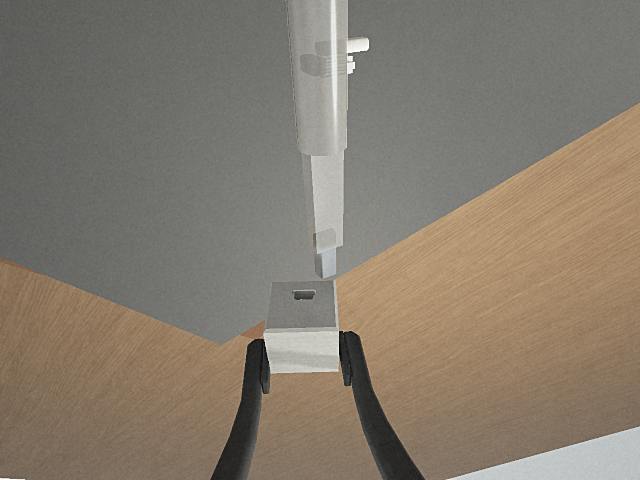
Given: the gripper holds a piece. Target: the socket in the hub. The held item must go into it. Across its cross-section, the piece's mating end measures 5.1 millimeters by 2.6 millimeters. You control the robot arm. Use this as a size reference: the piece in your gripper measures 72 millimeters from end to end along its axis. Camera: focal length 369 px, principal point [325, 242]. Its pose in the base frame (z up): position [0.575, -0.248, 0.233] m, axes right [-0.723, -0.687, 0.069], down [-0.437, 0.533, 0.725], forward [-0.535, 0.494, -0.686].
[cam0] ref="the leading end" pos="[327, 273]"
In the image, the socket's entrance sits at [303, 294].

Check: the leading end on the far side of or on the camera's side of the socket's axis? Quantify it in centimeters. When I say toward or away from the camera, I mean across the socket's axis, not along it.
0.2 cm to the far side

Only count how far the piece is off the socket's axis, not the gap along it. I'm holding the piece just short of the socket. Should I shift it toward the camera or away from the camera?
I should shift it toward the camera.

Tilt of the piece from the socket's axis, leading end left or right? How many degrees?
1° right

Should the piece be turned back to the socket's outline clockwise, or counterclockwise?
clockwise

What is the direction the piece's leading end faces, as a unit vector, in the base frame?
[-0.69, 0.70, 0.17]

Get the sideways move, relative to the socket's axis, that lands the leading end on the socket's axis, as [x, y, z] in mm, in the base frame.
[4.3, 3.8, 1.5]

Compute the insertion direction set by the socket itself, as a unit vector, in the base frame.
[-0.69, 0.71, 0.15]

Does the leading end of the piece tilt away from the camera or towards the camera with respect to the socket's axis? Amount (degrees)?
1° towards

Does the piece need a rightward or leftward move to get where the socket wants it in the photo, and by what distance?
Leftward, 6 mm

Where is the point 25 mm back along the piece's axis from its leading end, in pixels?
[323, 176]

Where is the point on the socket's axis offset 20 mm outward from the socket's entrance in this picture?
[298, 226]

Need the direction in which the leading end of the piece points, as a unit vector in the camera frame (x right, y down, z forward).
[0.03, 0.80, 0.60]

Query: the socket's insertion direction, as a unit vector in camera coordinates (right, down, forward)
[0.02, 0.79, 0.62]

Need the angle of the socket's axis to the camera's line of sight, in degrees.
44

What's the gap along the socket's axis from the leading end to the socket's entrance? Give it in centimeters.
0.5 cm

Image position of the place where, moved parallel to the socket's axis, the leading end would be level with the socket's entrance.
[327, 288]
